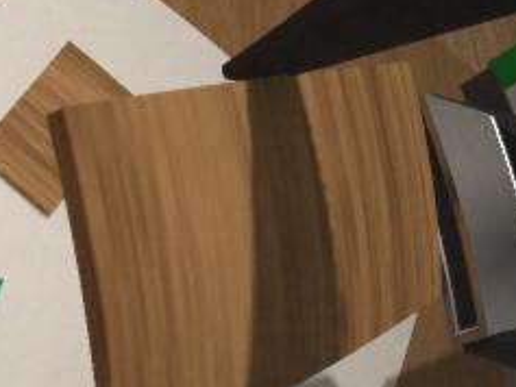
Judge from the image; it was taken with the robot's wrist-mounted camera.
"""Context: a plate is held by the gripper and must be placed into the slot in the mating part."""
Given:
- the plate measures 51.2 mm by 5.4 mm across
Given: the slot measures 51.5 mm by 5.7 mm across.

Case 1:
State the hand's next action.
Tilt the plate's back end 12° toward the top of the picture and 6° away from the viewer, pivoting on its leading end. Turn it 19° anticlockwise, as seen from its back end. Move the plate 7.5 mm toward the bottom of the picture and 2.1 mm toward the viewer. Then slide it straight in.
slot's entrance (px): (443, 215)
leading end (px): (423, 179)
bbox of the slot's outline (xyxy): [403, 107, 476, 331]
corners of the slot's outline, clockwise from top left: (403, 118), (418, 107), (476, 325), (457, 331)
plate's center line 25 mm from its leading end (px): (373, 199)
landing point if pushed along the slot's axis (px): (438, 181)
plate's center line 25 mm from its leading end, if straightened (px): (362, 171)
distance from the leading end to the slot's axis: 7.8 mm
